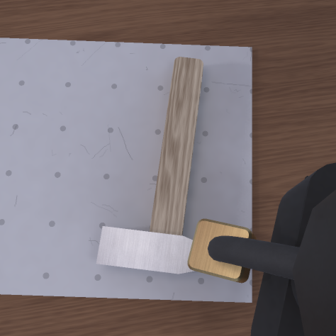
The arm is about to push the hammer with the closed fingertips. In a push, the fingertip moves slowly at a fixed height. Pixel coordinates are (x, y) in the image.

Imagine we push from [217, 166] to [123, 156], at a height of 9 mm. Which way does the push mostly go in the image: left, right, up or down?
left

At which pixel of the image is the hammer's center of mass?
[160, 242]

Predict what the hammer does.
It slides, and turns counterclockwise by about 45° (seen from above).
